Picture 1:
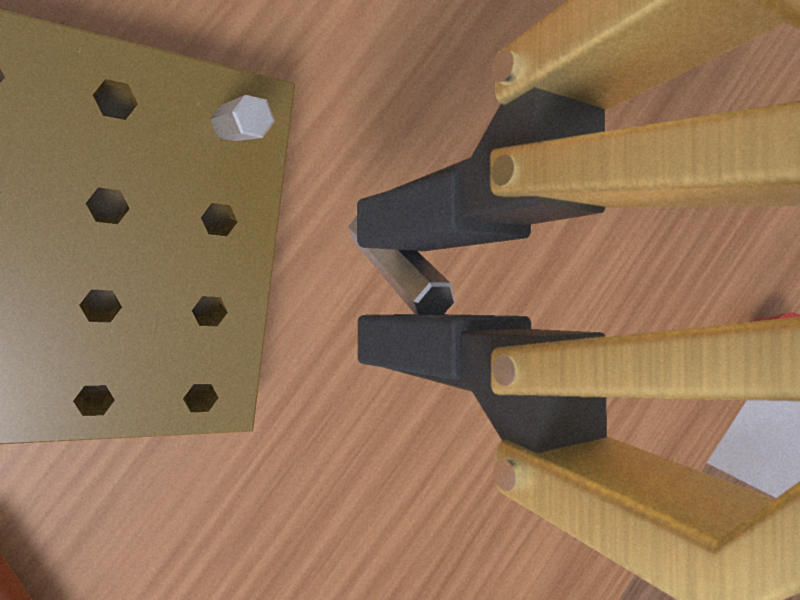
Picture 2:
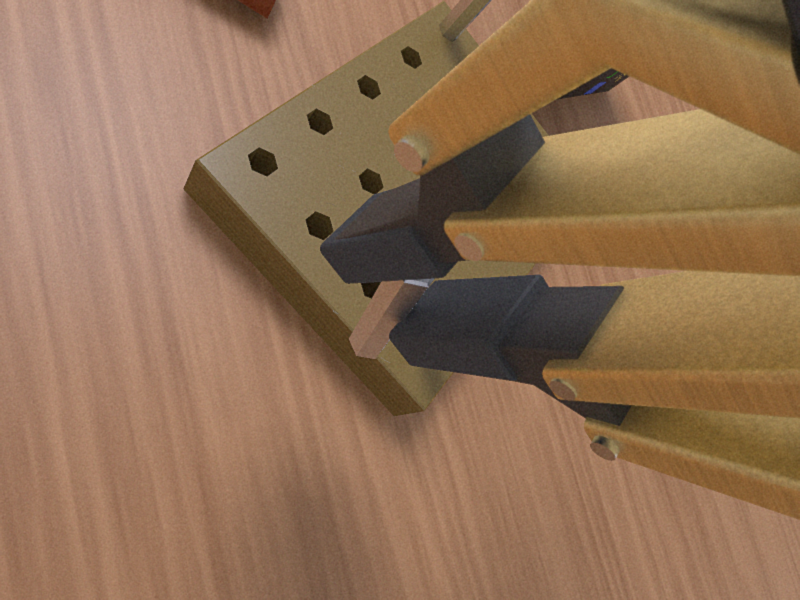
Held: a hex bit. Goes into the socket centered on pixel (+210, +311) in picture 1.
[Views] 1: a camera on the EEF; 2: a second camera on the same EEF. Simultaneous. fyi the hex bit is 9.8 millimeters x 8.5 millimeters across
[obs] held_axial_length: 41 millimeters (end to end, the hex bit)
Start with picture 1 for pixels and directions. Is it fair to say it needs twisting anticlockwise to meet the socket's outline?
No
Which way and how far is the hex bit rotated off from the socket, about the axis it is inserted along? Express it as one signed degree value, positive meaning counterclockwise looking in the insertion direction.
+3°
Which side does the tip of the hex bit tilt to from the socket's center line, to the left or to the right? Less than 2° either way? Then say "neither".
right
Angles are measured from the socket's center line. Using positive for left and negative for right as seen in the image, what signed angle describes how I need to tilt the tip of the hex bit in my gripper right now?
2°
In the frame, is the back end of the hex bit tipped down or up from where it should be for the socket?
down
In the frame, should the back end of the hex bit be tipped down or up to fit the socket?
up
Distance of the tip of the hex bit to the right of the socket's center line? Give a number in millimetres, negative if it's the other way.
36.0
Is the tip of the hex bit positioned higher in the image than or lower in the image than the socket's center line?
higher
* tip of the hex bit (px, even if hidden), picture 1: (365, 226)
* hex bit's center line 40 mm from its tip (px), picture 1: (434, 300)
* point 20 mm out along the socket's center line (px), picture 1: (222, 329)
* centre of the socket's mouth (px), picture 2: (319, 225)
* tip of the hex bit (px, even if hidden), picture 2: (366, 343)
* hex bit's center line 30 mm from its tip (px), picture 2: (401, 290)
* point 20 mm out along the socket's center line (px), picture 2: (345, 200)
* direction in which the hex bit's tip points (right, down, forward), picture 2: [-0.30, 0.44, 0.85]
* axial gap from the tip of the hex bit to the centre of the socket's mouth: 29.3 mm
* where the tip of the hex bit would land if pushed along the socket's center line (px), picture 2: (323, 361)
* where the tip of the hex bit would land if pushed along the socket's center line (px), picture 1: (326, 216)
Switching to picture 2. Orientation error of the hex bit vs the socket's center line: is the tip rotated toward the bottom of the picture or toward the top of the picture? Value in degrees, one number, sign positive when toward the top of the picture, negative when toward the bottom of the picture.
-10
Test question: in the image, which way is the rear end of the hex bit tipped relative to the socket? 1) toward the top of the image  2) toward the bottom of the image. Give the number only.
1
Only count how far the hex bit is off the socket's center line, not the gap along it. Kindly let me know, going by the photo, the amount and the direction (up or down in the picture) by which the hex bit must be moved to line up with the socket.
Up, 44.0 mm
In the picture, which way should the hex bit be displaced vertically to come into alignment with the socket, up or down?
Up
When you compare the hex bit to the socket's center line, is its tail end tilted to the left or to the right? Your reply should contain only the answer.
left
